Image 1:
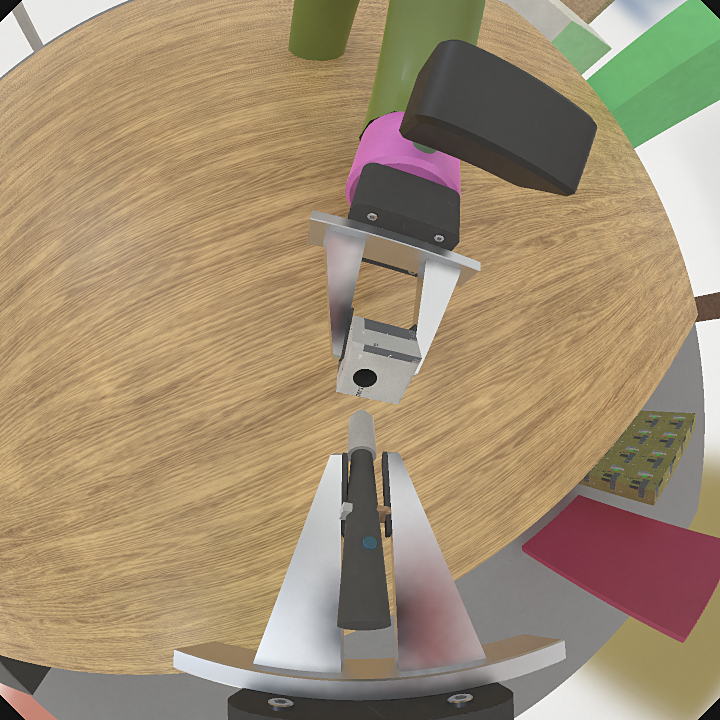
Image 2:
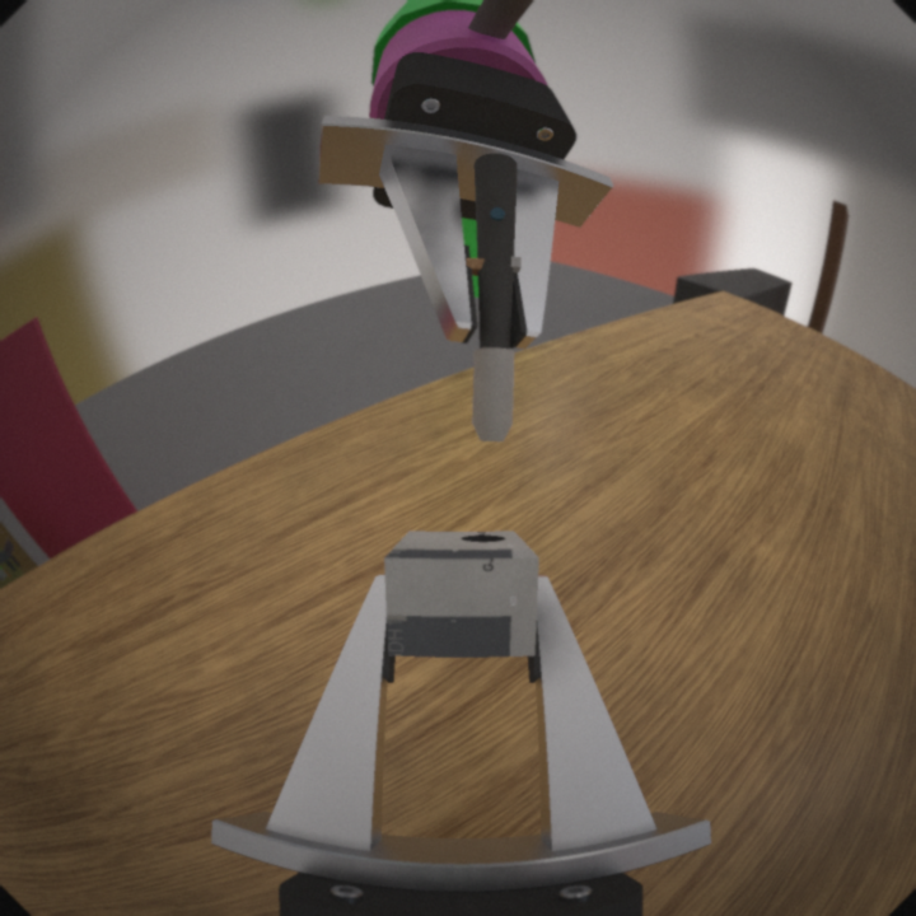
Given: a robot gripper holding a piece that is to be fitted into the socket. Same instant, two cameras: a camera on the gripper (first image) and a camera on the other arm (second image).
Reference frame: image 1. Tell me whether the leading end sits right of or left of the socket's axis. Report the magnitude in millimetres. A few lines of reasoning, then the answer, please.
Leading end at [361, 415], socket at [365, 378]
Gap along the axis ≈ 21.9 mm
Pushed straight in, it lands at [361, 375]
Its miss has a component of 3.8 px left
Scale that way ≈ 2.42 px/mm
Offset = 3.8 / 2.42 = 1.6 mm
=> Left, 1.6 mm
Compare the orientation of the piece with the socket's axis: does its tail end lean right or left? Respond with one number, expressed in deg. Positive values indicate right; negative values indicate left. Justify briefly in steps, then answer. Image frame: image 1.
Leading end at [361, 415]
50 mm back along its center line: [362, 542]
If it were straight, that would be at [361, 552]
The difference has a component of 1.9 px right
At about 4.01 px/mm, that's 1.9 / 4.01 = 0.5 mm
Its tail end leans asin(0.5 / 50) = 1° that way, so its leading end points left
=> 1
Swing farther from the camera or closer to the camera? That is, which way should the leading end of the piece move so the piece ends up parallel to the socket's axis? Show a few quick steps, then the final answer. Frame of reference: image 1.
Leading end at [361, 415]
50 mm back along its center line: [362, 542]
If it were straight, that would be at [361, 552]
The difference has a component of 7.9 px closer to the camera
At about 1.16 px/mm, that's 7.9 / 1.16 = 6.8 mm
Its tail end leans asin(6.8 / 50) = 8° that way, so its leading end points farther from the camera
=> Closer
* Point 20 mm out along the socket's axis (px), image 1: [365, 413]
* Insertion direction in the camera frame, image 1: [0.00, -0.60, 0.80]
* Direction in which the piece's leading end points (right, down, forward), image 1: [-0.01, -0.48, 0.88]
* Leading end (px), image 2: [491, 441]
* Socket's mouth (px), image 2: [483, 538]
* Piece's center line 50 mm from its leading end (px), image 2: [495, 233]
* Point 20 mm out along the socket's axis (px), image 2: [483, 449]
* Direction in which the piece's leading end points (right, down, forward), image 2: [-0.03, 1.00, 0.09]
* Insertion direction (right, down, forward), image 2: [0.00, 1.00, -0.05]
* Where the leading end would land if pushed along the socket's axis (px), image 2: [491, 538]
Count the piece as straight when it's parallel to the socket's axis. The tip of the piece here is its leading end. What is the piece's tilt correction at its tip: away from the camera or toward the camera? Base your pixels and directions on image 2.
The tip needs 8° toward the camera.
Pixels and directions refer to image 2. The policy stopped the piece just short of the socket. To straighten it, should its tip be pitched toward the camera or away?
Its tip should be pitched toward the camera.
